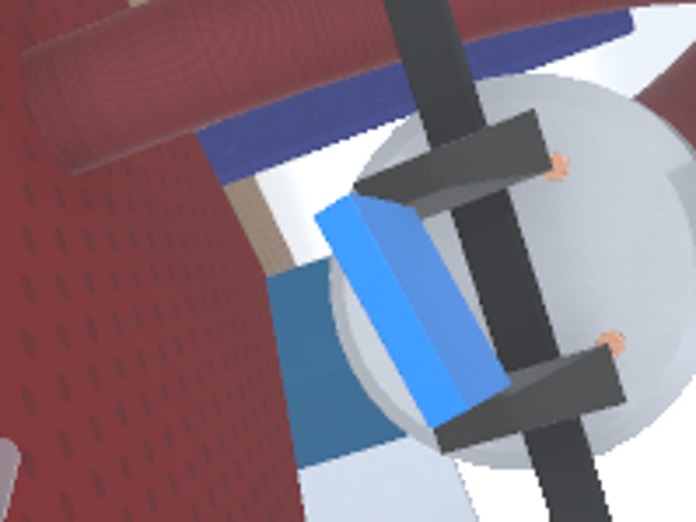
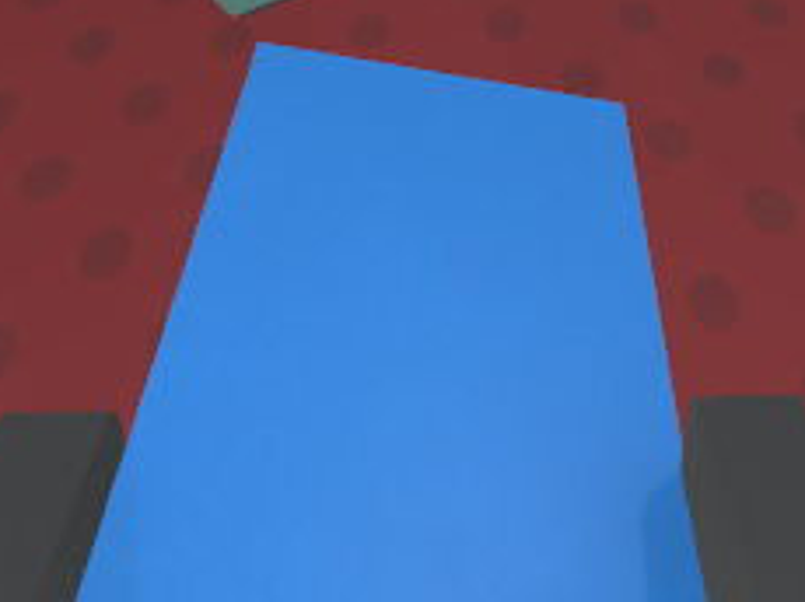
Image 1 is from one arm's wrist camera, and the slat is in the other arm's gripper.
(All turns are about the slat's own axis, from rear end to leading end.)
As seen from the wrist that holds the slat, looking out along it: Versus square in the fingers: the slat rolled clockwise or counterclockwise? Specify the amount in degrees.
clockwise, 11 degrees
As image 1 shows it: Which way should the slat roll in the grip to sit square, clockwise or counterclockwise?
clockwise
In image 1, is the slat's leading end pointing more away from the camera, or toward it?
toward
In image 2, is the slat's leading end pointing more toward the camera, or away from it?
away
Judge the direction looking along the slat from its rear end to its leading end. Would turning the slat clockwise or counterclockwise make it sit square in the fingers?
counterclockwise
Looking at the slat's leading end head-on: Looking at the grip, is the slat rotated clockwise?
no
